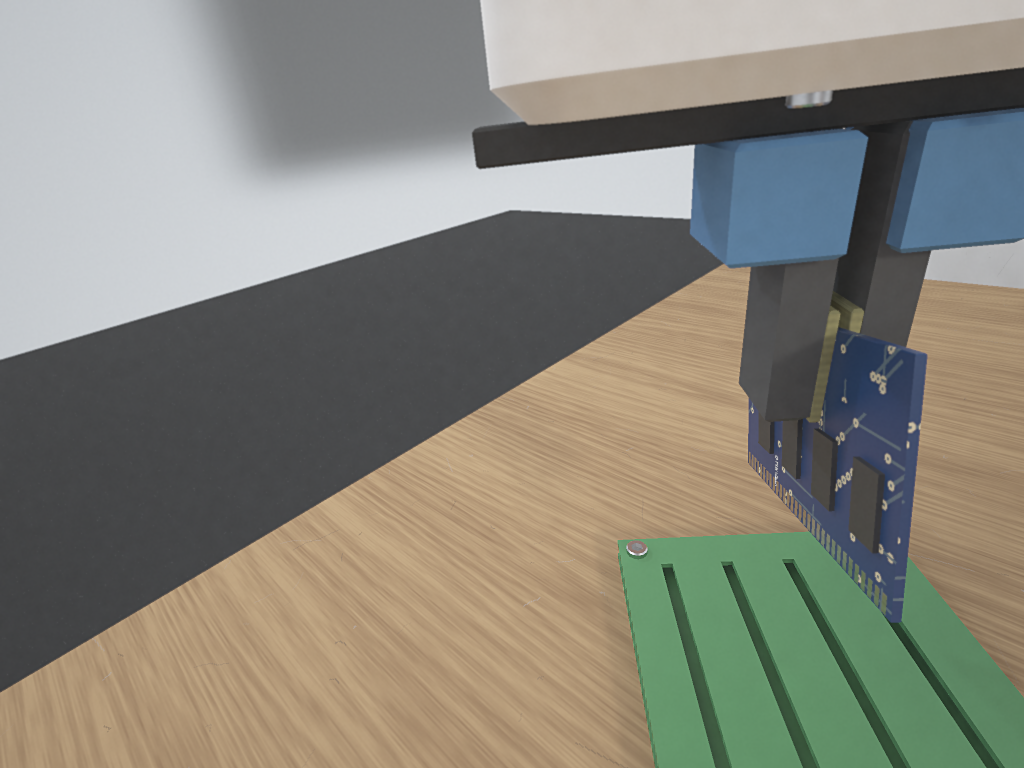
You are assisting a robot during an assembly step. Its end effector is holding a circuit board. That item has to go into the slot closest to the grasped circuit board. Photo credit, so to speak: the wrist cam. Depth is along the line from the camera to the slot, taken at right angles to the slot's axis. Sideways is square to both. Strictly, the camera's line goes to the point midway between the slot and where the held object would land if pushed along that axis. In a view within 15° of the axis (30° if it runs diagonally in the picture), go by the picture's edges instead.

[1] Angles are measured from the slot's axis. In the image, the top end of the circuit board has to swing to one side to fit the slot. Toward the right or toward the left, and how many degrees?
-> Toward the right, 6.6°

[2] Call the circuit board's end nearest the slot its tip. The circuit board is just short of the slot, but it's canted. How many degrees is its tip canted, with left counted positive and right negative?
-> -6.6°

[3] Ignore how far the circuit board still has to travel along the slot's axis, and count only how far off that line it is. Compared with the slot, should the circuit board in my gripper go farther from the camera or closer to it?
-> It should go closer to the camera.

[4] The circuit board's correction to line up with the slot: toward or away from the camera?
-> Toward

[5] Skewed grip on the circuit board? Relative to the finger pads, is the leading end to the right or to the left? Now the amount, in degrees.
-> right, 0.7°

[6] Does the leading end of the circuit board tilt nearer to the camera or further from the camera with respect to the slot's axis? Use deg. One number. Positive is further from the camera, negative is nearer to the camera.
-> -10.8

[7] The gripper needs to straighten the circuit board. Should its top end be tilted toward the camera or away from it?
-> toward

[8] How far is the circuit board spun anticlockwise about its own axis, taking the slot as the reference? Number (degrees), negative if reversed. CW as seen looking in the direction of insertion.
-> 0.0

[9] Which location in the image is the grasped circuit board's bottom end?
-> [804, 522]

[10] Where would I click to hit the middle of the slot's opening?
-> [766, 658]

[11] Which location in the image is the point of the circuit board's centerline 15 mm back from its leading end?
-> [806, 458]

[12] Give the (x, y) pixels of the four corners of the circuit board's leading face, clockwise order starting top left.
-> [749, 465], [755, 464], [896, 618], [886, 618]

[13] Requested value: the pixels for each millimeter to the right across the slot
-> 4.6

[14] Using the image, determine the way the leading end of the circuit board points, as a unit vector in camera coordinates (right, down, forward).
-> [0.11, 0.96, 0.26]

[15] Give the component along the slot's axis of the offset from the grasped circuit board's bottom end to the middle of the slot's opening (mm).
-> 45.0 mm

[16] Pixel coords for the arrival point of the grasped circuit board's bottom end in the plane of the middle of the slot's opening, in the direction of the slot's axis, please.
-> [778, 655]

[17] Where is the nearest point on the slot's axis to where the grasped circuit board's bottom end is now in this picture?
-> [790, 524]
